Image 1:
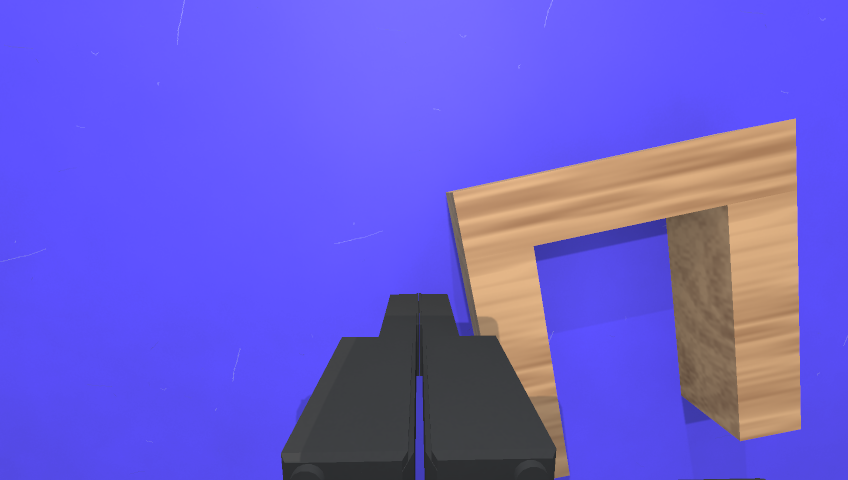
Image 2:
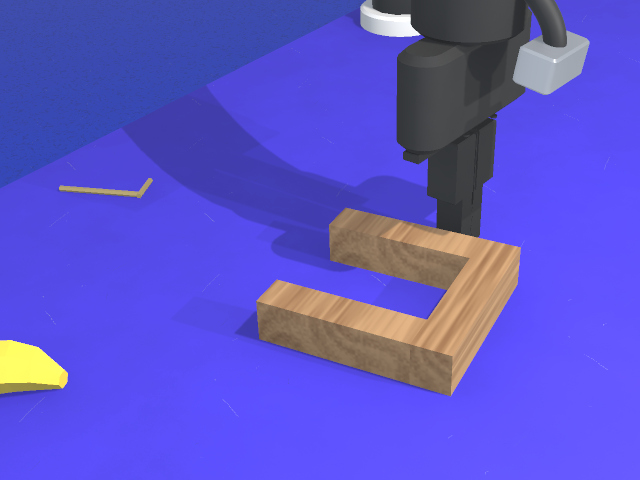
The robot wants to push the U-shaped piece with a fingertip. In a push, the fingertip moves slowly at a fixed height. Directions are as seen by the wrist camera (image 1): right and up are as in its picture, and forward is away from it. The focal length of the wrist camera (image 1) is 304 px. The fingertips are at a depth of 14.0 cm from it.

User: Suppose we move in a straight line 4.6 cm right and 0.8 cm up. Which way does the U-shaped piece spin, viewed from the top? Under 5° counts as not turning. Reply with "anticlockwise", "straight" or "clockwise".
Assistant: straight
